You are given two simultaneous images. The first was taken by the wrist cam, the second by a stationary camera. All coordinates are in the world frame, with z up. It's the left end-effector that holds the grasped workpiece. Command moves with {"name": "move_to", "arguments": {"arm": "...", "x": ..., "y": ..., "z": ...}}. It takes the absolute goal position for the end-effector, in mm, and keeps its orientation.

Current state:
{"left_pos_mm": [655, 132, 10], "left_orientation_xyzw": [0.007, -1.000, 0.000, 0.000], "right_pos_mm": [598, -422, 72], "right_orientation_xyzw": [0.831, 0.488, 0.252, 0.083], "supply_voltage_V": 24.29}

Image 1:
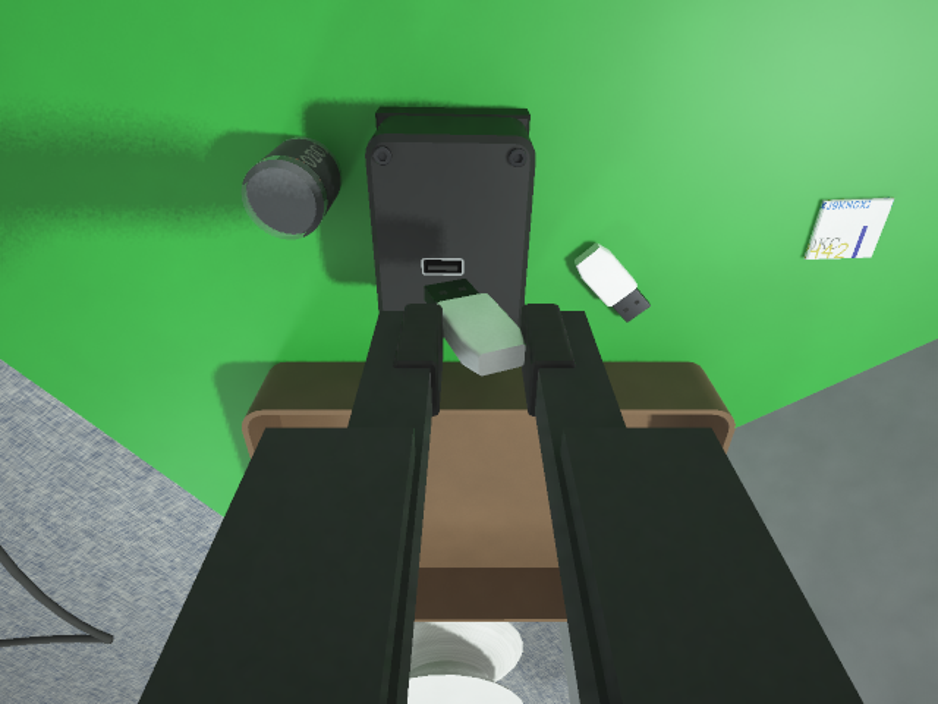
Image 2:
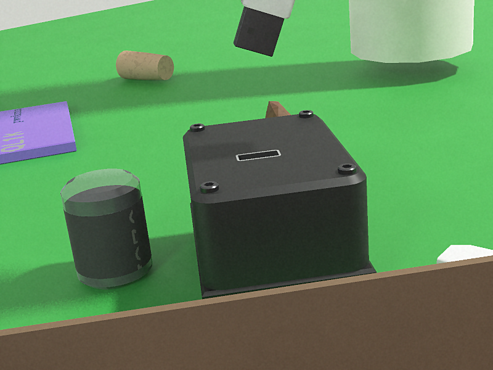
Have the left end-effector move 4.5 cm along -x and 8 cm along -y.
{"name": "move_to", "arguments": {"arm": "left", "x": 610, "y": 52, "z": 10}}
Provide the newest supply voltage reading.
24.29 V
